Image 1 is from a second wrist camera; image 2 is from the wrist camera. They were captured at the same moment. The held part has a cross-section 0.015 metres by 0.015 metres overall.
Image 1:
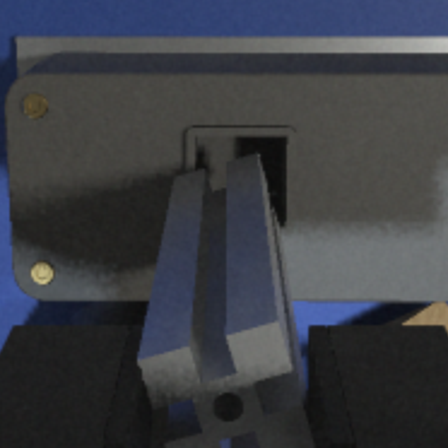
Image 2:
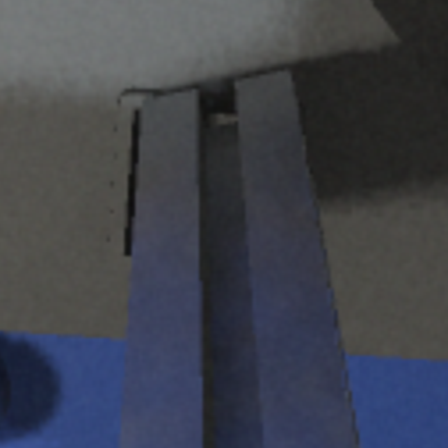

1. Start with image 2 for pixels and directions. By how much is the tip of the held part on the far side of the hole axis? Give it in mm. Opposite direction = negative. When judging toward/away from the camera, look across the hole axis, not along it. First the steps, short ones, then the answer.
Leading end at (231, 154), hole at (206, 188)
Gap along the axis ≈ 0.8 mm
Pushed straight in, it lands at (231, 151)
Its miss has a component of 35.0 px nearer to the camera
Scale that way ≈ 9.33 px/mm
Offset = 35.0 / 9.33 = 3.8 mm
Answer: -3.8

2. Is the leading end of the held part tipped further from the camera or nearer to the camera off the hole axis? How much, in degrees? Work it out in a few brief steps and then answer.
If it were straight, the held part would be seen about 19° from end-on
It's seen about 19° from end-on
Its rear end leans 19 - 19 = 0°
Answer: 0 deg

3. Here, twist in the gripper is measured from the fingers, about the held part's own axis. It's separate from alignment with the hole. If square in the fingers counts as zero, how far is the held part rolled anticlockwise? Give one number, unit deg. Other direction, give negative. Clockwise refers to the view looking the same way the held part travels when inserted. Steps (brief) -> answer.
Across its leading end, its midline runs from (158, 169) to (304, 139)
Square in the fingers, that would run from (156, 149) to (305, 159)
So it's rolled about 16° anticlockwise
Answer: 16

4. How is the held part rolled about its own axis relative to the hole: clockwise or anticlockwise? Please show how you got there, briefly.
Across its leading end, its midline runs from (158, 169) to (304, 139)
Matched to the hole, that would run from (156, 149) to (305, 159)
So it's rolled about 16° anticlockwise
Answer: anticlockwise

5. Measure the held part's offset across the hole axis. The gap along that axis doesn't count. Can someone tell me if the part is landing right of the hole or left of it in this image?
It's landing right of it.

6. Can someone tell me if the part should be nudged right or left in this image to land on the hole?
It should be nudged left.
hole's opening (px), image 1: (241, 182)
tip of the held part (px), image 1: (228, 206)
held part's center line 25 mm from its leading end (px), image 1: (228, 238)
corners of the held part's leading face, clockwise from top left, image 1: (174, 177), (257, 152), (281, 234), (199, 258)
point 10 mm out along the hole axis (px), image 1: (241, 193)
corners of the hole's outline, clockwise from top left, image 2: (133, 108), (291, 119), (277, 265), (123, 255)
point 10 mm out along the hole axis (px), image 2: (207, 223)
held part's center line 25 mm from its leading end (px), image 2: (237, 246)
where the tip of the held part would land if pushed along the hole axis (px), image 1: (228, 205)

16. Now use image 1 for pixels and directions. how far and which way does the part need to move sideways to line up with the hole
2.2 mm right

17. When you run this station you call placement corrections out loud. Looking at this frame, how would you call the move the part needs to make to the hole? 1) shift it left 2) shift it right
2
